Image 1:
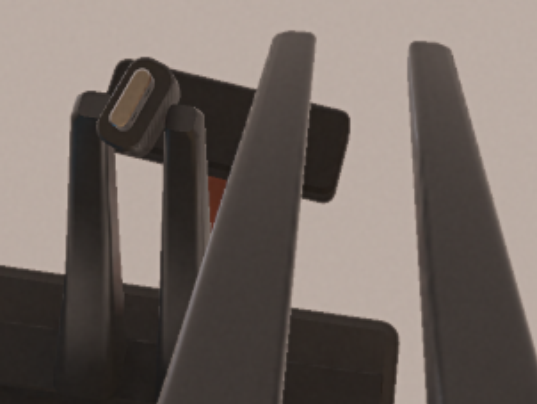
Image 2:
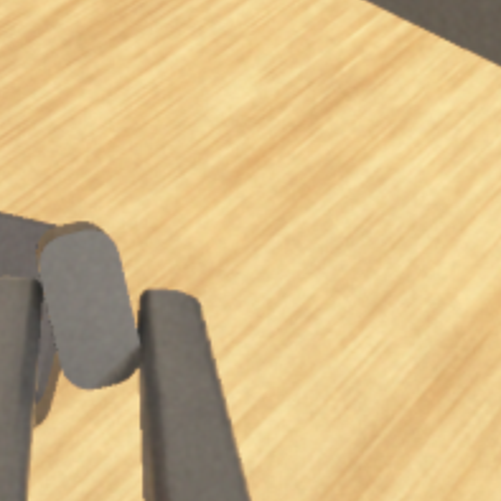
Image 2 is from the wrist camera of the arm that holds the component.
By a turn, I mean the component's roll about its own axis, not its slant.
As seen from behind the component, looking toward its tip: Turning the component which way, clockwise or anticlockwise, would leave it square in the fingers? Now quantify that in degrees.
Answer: clockwise, 18.0 deg

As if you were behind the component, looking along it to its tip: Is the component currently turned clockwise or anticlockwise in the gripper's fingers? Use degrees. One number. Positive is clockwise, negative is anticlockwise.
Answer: -18.0

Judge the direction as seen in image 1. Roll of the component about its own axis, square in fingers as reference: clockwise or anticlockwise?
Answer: clockwise
